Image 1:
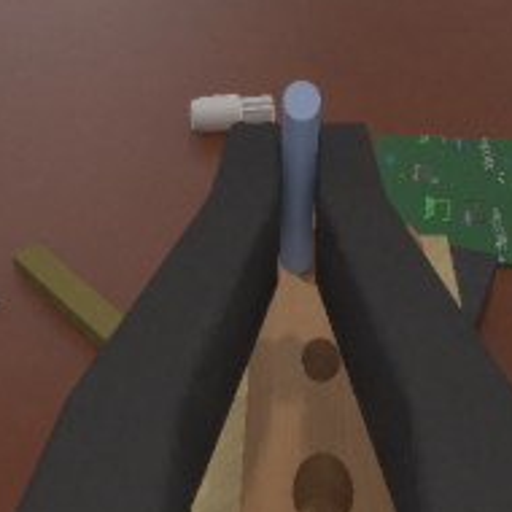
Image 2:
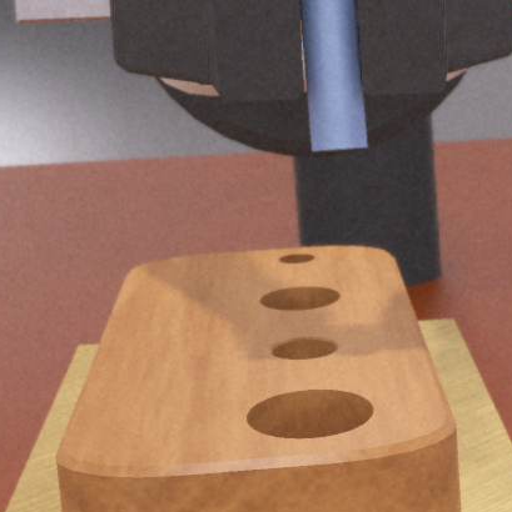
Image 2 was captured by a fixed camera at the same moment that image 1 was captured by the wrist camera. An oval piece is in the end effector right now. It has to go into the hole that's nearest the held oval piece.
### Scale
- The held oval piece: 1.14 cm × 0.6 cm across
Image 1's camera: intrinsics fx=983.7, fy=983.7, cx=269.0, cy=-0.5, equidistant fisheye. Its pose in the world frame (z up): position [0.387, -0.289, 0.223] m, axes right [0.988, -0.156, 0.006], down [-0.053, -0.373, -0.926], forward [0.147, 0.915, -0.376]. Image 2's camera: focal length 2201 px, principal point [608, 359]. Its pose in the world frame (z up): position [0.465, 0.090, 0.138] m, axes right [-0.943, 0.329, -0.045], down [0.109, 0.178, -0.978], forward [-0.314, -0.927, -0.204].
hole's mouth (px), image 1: [320, 358]
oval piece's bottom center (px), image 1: [295, 253]
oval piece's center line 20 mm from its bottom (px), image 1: [299, 168]
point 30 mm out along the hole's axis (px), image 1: [326, 234]
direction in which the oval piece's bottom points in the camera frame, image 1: [-0.02, 0.88, 0.48]
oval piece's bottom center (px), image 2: [339, 149]
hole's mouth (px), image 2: [304, 347]
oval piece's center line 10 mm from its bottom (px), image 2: [331, 57]
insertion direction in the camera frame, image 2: [0.05, 0.98, 0.20]
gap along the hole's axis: 22.6 mm
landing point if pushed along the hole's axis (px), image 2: [354, 351]
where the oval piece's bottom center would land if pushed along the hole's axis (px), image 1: [292, 343]

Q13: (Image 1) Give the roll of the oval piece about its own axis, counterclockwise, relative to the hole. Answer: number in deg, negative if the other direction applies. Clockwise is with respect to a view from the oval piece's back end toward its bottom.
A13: 0

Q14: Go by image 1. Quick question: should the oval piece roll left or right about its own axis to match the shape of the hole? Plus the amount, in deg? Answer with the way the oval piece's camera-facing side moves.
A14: 0°

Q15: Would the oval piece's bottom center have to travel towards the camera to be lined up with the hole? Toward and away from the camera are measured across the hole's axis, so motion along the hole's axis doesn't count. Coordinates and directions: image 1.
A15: yes

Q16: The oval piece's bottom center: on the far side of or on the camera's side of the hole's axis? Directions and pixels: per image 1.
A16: far side

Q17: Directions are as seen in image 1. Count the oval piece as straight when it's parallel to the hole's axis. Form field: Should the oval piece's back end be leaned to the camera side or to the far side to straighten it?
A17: The back end should be leaned 7° to the far side.

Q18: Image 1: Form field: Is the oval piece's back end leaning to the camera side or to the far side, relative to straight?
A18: The back end leans 7° to the camera side.
